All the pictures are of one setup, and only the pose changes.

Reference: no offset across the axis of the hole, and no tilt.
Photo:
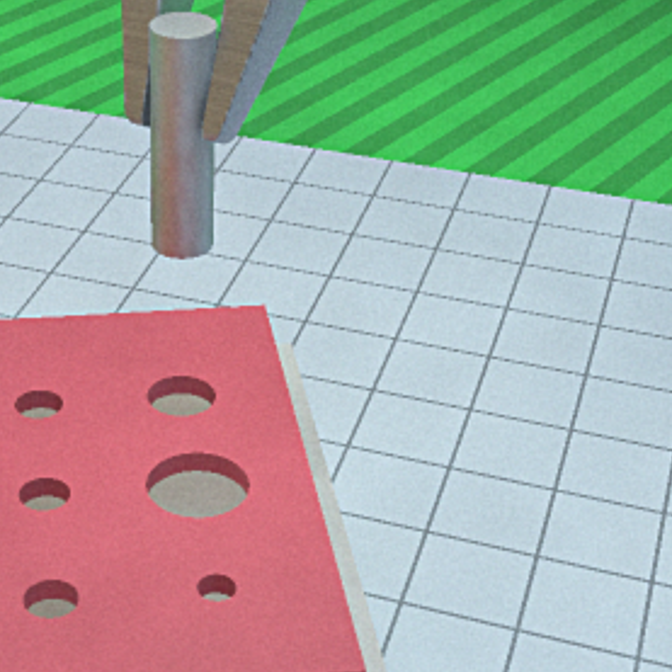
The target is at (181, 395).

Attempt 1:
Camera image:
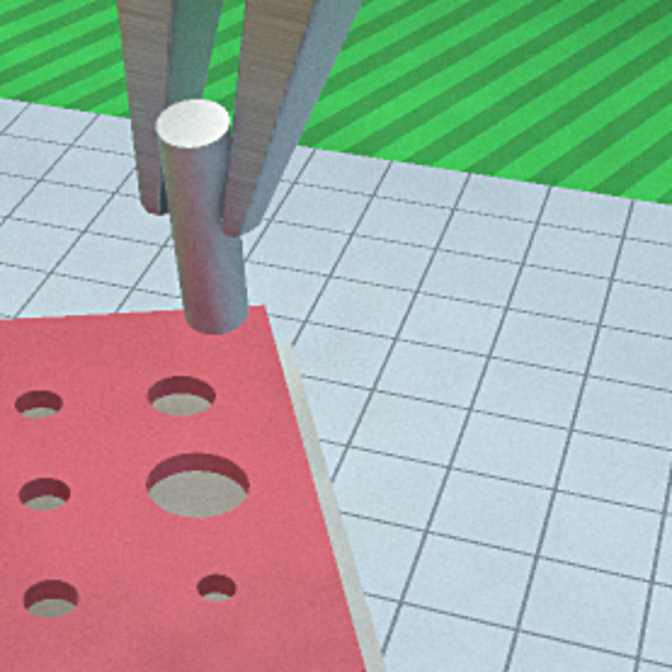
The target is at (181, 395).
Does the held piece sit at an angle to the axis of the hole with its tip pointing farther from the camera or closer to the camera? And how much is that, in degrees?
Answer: 14° farther

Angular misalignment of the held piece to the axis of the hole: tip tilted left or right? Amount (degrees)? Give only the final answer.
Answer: 6° right
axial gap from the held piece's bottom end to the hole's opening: 29.3 mm

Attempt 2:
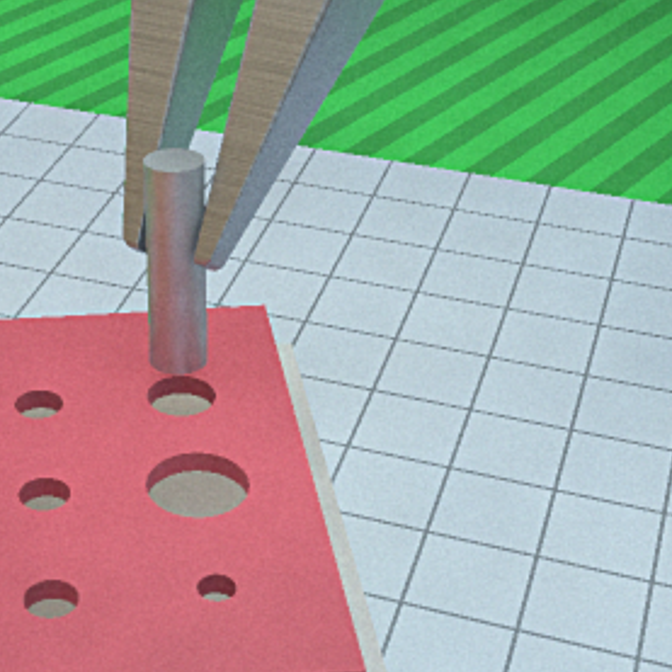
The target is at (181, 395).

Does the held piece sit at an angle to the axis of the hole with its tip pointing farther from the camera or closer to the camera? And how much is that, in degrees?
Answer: 5° closer

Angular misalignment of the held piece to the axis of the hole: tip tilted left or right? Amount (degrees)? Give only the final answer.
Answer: 1° right
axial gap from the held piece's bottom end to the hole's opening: 3.6 mm

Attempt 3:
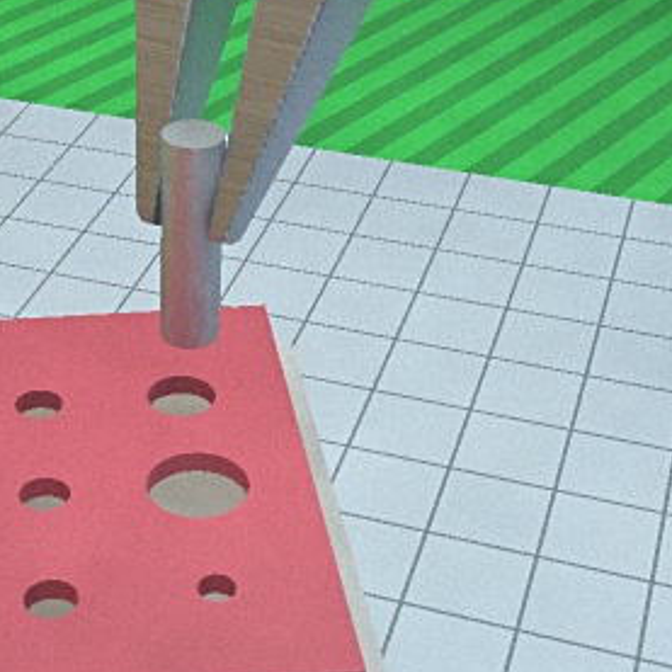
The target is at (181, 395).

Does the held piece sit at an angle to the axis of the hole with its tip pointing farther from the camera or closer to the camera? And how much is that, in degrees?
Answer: 0°

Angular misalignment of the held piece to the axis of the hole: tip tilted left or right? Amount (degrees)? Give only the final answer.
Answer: 1° left
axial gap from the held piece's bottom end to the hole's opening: 11.7 mm

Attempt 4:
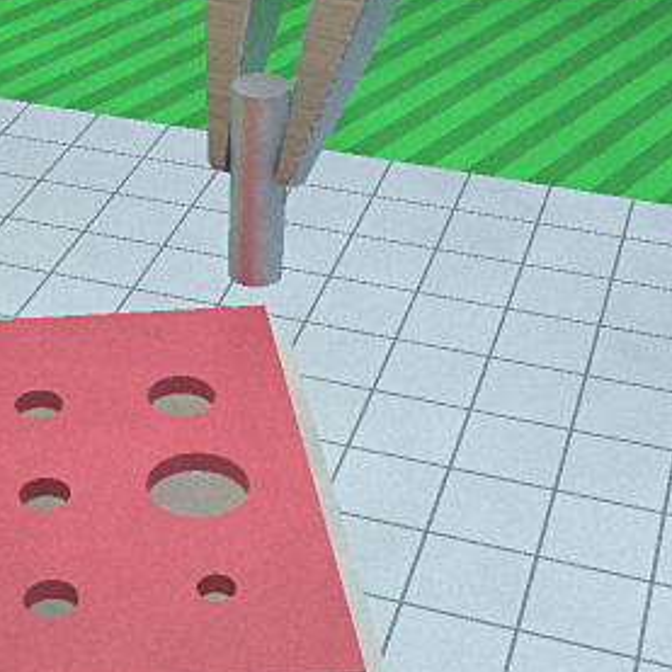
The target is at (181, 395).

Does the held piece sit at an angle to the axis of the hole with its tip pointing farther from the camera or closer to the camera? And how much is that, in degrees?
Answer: 0°

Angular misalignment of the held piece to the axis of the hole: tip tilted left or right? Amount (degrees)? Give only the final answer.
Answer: 0°
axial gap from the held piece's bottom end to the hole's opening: 7.7 mm

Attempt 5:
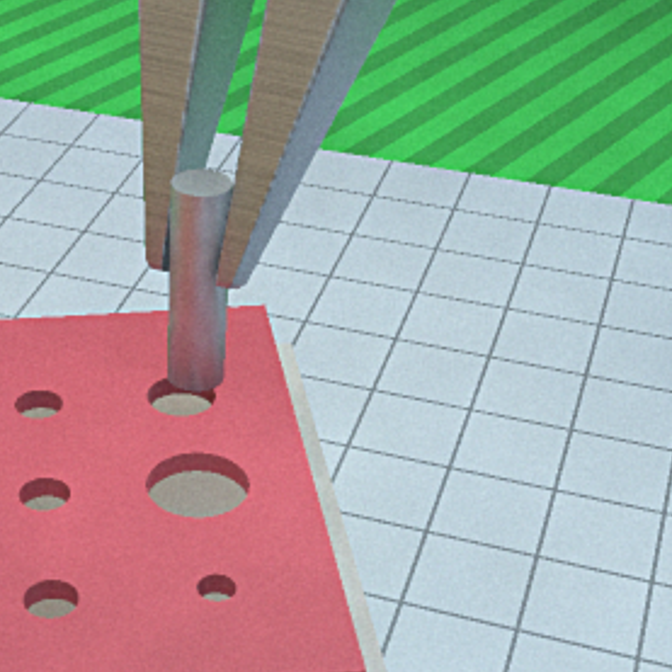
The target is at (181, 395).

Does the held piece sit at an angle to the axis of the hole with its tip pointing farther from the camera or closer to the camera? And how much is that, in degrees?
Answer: 2° closer

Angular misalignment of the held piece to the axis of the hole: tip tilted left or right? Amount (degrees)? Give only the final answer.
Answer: 1° left
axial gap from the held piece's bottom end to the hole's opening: 0.4 mm

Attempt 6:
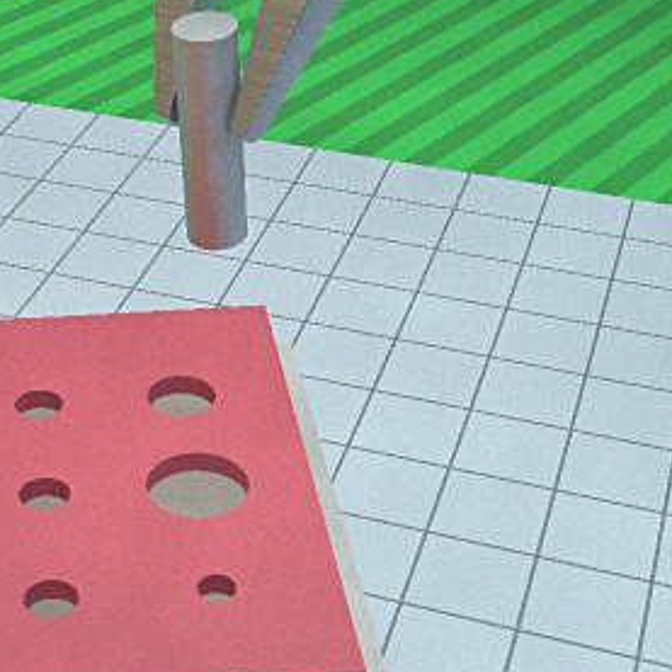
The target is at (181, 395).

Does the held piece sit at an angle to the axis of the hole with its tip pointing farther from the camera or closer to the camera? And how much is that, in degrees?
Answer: 3° farther

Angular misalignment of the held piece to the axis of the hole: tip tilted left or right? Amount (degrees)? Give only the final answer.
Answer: 4° right
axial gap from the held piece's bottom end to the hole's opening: 29.6 mm

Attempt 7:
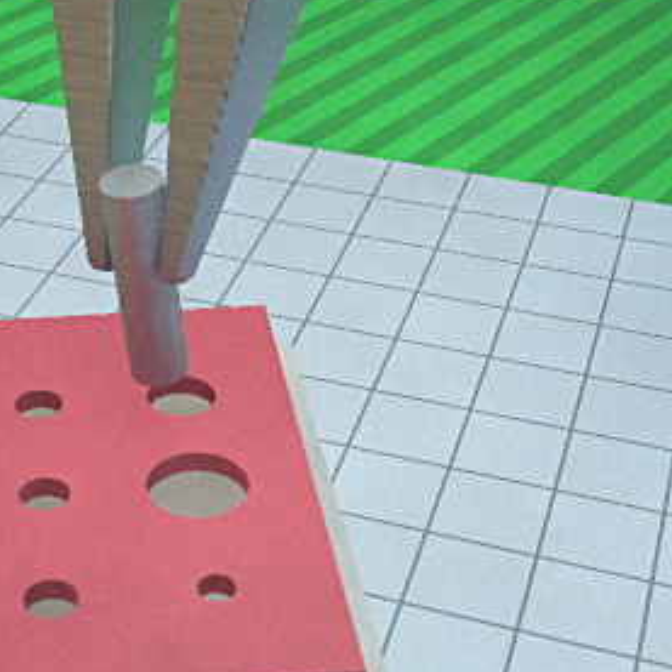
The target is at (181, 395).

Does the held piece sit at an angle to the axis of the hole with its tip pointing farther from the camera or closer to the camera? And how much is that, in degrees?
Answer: 4° farther

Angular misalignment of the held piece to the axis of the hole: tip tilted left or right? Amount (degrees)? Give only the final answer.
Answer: 7° right
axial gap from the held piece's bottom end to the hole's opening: 6.6 mm
